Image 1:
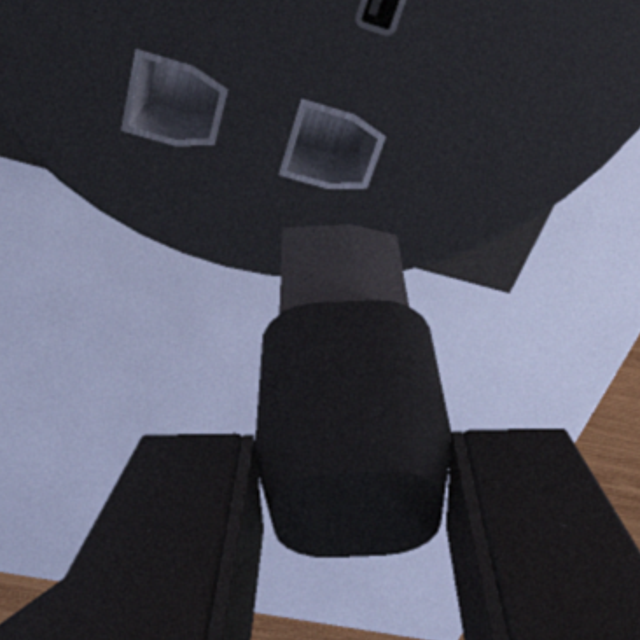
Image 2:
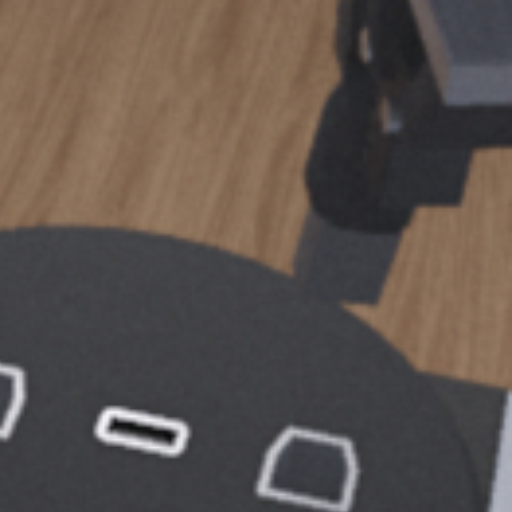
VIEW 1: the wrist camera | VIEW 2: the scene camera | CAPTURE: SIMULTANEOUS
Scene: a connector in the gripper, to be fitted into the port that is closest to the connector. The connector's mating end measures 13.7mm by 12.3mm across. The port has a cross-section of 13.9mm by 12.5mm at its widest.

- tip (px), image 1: [340, 264]
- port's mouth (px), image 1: [333, 150]
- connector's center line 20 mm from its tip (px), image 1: [349, 386]
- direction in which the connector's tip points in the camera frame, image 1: [-0.03, -0.60, 0.80]
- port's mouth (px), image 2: [311, 468]
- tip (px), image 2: [330, 274]
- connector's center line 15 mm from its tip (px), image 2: [355, 199]
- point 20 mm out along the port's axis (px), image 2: [323, 381]
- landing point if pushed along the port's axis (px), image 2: [303, 467]
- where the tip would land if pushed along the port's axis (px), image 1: [335, 144]
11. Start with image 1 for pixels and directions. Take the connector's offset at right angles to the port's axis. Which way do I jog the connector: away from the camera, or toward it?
away
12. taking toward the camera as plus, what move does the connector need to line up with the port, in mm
-1 mm
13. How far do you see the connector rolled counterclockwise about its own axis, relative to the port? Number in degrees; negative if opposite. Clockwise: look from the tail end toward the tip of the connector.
19
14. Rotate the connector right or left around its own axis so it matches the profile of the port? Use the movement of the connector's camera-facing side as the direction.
right
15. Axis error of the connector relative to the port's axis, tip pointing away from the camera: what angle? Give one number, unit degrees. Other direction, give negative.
-9
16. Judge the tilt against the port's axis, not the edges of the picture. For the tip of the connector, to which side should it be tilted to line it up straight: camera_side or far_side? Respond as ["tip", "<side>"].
["tip", "far_side"]
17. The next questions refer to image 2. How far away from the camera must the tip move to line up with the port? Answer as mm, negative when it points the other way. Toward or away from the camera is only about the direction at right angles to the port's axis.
0
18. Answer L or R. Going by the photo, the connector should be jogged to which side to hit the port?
R
